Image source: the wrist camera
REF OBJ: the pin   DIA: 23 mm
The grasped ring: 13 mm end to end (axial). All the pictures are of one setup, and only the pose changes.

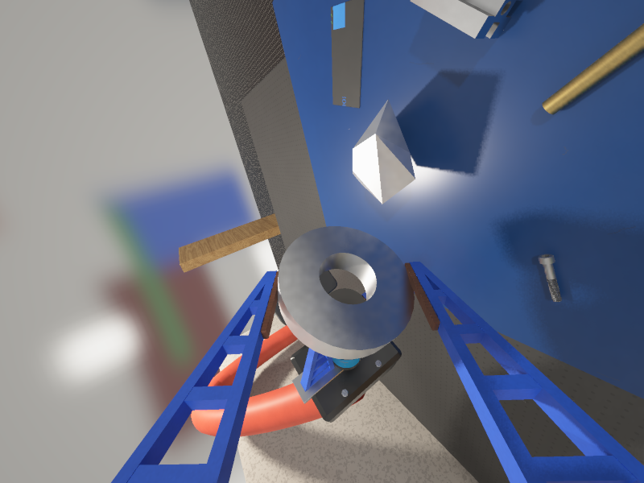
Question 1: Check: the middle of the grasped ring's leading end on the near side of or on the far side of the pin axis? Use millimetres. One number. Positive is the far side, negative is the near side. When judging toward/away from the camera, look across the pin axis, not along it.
0.6
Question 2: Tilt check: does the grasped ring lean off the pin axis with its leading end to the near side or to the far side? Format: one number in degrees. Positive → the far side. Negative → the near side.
-1
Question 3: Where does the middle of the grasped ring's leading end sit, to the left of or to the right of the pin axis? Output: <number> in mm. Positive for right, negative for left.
-1.7
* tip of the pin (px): (344, 308)
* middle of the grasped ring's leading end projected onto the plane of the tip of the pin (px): (341, 307)
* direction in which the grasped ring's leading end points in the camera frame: [-0.17, 0.63, 0.76]

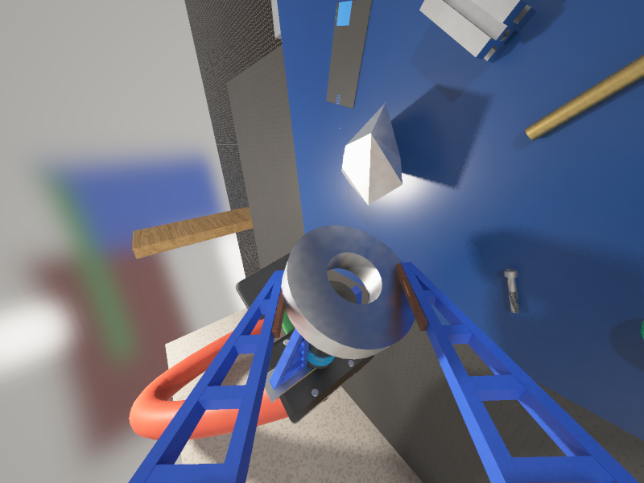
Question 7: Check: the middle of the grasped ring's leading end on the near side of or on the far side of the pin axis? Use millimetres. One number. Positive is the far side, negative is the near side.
1.1
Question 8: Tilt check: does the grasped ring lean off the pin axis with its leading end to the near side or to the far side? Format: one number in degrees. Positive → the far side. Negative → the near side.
-4
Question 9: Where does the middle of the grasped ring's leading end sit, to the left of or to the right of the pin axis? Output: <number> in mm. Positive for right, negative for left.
2.9
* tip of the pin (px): (333, 301)
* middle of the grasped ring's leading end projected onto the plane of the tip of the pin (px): (339, 301)
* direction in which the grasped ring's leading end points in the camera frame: [-0.29, 0.62, 0.73]

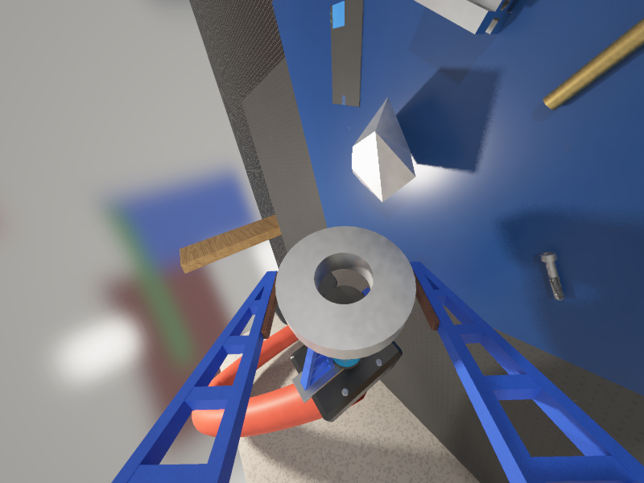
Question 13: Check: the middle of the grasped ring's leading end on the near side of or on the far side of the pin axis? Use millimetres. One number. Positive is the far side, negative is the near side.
0.0
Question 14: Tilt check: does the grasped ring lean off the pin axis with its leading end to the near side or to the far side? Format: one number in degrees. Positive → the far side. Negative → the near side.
0
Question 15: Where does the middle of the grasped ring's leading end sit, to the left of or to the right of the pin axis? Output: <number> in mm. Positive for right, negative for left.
0.1
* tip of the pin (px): (344, 305)
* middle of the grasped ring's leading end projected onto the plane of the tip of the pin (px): (344, 306)
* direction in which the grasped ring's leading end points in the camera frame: [0.09, 0.63, 0.77]

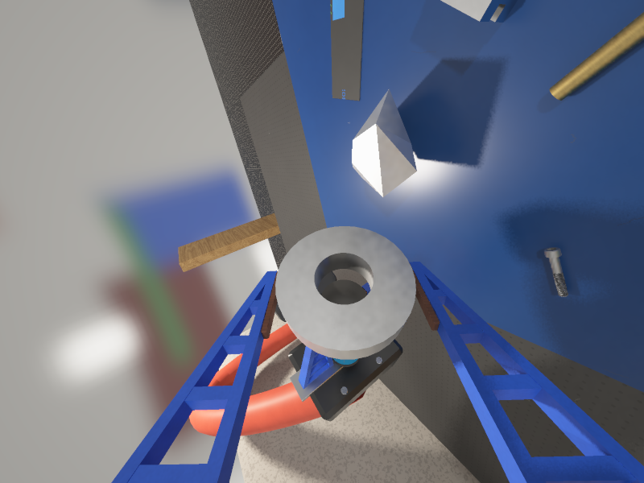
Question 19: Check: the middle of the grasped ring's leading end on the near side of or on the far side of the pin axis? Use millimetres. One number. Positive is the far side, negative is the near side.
0.0
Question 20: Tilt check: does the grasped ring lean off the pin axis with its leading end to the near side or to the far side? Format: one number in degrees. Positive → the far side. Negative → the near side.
0
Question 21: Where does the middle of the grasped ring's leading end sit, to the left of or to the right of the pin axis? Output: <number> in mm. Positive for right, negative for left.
0.0
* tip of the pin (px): (344, 300)
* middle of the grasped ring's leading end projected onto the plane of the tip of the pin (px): (344, 300)
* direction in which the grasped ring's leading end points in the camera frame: [0.08, 0.63, 0.77]

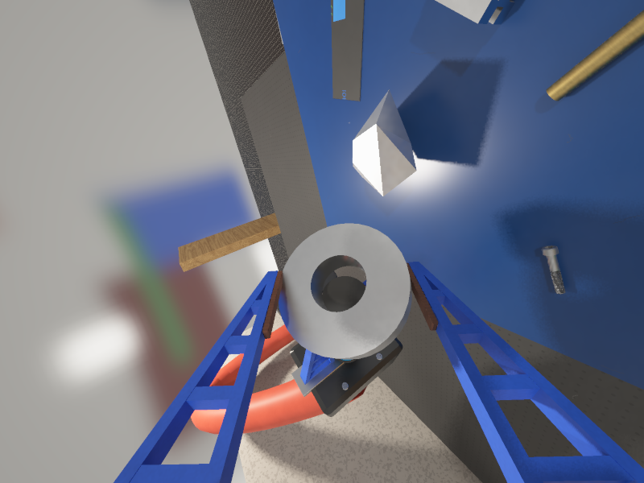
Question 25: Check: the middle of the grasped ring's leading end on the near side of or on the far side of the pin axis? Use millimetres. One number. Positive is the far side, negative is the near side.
-2.1
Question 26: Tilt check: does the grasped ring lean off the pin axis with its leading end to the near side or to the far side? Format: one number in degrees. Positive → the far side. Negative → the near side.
11
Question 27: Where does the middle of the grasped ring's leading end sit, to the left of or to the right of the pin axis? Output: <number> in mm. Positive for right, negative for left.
0.6
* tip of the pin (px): (345, 296)
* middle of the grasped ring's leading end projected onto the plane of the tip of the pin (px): (346, 300)
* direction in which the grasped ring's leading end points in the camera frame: [0.37, 0.45, 0.81]

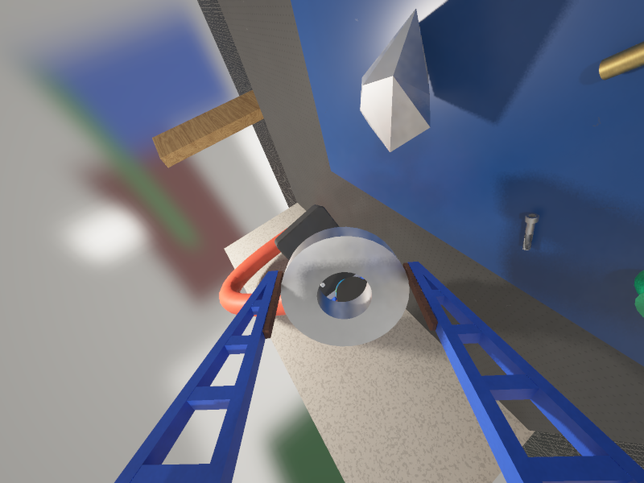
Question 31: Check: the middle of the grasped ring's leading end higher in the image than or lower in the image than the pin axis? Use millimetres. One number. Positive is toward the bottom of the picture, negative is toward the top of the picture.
-7.8
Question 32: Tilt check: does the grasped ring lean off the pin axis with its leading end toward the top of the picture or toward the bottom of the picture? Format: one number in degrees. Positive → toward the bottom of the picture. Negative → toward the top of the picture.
-31
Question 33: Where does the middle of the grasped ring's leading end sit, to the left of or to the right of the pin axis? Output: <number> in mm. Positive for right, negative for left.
-8.3
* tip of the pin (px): (354, 294)
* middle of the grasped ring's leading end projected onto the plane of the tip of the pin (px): (341, 282)
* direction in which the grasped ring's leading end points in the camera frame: [0.02, -0.35, 0.94]

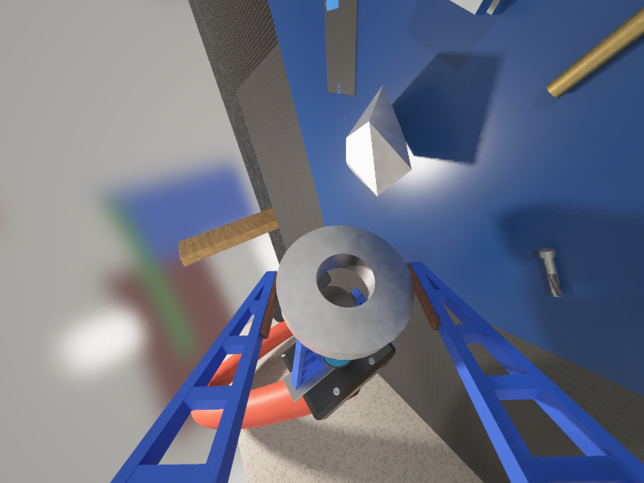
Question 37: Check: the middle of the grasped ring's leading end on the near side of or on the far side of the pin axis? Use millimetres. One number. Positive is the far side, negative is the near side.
3.3
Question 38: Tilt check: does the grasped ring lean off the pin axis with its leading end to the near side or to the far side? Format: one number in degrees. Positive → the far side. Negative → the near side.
3
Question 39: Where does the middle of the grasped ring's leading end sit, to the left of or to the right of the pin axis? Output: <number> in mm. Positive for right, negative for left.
5.5
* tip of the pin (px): (331, 307)
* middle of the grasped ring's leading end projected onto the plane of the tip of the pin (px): (342, 300)
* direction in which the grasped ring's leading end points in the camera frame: [-0.06, 0.58, 0.81]

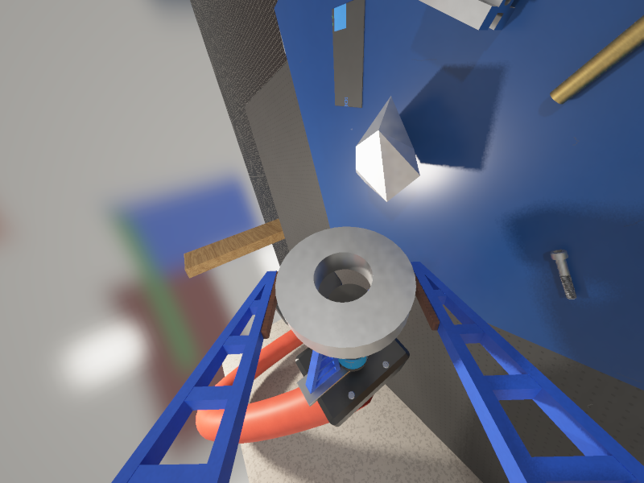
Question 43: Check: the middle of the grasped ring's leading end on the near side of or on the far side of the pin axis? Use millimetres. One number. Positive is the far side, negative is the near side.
0.1
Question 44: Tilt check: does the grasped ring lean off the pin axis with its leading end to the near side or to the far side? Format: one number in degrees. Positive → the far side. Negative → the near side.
-2
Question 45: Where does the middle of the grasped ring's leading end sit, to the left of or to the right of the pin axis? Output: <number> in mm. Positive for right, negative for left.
-2.3
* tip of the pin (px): (350, 304)
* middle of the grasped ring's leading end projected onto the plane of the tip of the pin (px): (345, 304)
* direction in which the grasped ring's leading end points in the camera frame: [0.13, 0.66, 0.74]
